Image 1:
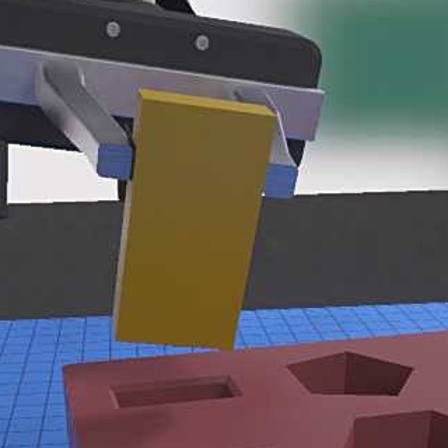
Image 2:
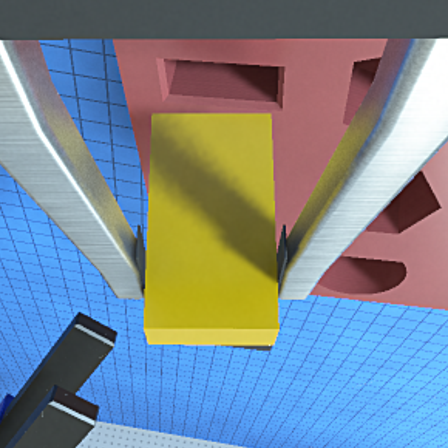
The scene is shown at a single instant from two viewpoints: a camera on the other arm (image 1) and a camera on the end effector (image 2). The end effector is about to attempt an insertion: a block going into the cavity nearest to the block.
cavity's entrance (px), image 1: (174, 391)
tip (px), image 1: (172, 336)
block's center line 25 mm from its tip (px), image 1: (183, 256)
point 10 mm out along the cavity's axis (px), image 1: (173, 360)
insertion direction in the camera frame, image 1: [0.02, 0.90, 0.43]
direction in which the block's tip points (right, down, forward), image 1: [-0.15, 0.85, 0.50]
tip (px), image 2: (211, 127)
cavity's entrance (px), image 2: (220, 85)
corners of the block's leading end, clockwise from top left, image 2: (151, 113), (271, 113), (267, 141), (155, 141)
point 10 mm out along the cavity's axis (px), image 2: (216, 109)
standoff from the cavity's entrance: 17.7 mm
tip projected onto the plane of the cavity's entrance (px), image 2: (219, 85)
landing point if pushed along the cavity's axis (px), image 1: (173, 391)
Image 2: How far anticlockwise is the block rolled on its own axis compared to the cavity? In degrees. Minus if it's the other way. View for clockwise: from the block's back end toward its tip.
-3
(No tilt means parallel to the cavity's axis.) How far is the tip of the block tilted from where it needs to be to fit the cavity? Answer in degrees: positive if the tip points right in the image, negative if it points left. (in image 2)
-9°
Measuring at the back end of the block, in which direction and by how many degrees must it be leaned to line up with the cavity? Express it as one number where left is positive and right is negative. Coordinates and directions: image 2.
+9°
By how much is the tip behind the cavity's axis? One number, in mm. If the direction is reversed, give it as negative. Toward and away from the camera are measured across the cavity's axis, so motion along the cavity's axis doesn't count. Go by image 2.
-0.1
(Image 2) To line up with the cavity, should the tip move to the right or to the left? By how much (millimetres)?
right, 0.3 mm
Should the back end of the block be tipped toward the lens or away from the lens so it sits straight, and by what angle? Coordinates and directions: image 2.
Toward the lens, 5°
